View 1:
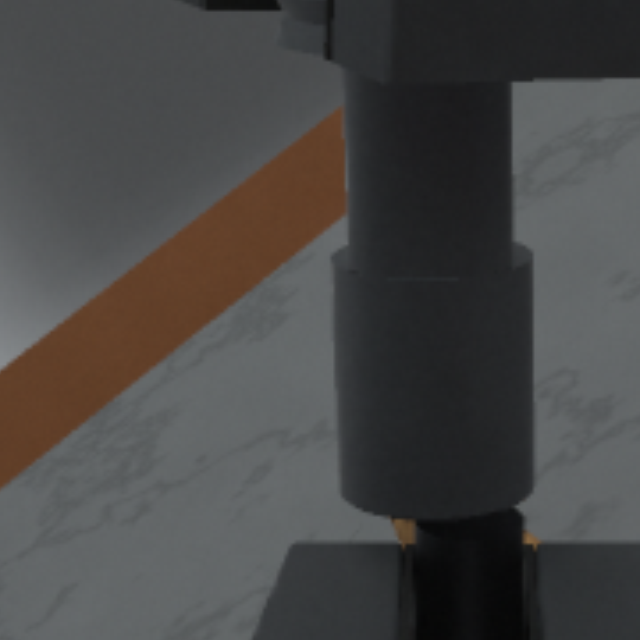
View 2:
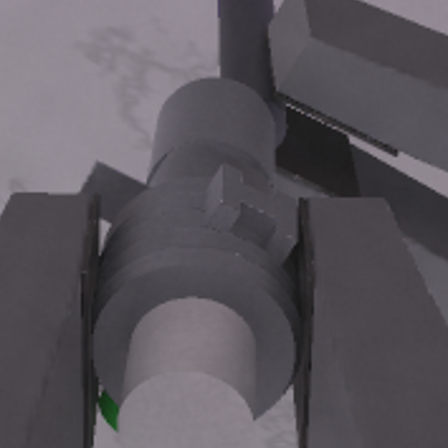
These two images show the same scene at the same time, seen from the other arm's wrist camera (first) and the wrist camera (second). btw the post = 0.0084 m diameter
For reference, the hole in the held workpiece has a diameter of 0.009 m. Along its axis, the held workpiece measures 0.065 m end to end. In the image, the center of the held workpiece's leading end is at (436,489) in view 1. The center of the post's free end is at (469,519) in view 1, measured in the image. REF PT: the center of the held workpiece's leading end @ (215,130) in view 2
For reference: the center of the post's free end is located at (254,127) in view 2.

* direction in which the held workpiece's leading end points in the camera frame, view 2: [0.01, -0.46, 0.89]
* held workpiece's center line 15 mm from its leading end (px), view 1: (432,300)
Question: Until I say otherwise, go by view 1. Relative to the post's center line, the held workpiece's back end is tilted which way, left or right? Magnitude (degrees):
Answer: 1° left
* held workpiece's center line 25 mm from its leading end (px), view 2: (206,224)
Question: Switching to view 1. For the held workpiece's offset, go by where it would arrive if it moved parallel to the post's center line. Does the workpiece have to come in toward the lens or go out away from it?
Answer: in
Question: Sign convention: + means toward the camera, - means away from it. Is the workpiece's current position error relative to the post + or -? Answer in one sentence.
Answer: The error is -.
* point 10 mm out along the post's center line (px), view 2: (256,162)
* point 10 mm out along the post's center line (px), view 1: (469,394)
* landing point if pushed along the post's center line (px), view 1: (436,498)
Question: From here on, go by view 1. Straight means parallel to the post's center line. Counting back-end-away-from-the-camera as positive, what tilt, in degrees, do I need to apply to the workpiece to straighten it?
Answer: -3 degrees
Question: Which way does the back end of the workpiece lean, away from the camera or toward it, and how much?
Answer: Away from the camera, 3 degrees.
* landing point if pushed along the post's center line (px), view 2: (215,128)
